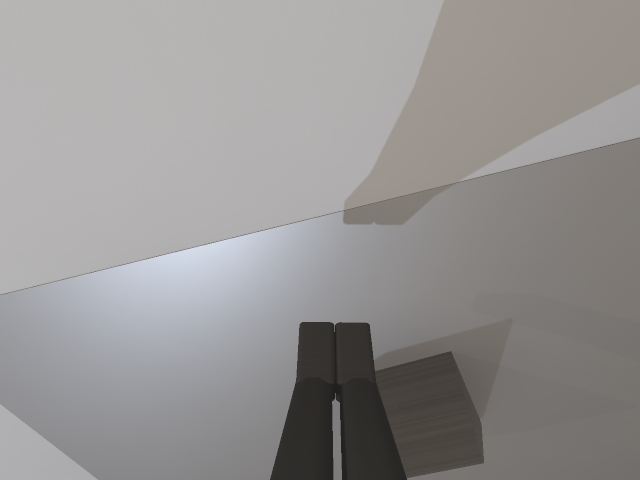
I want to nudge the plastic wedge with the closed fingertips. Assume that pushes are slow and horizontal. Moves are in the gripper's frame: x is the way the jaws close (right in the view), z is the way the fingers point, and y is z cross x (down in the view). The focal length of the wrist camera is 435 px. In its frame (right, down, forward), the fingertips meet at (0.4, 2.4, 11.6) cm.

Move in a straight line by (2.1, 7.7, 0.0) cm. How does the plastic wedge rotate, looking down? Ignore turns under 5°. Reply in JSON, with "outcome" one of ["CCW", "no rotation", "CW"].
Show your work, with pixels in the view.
The push goes from (334, 331) to (383, 471).
In the view, it goes mostly down.
The center of mass is at (414, 423). Projected to the push's height, it's at (422, 468).
The push's line passes left of the center of mass.
Pushing down, left of the center of mass, turns it counterclockwise.
Answer: {"outcome": "CCW"}
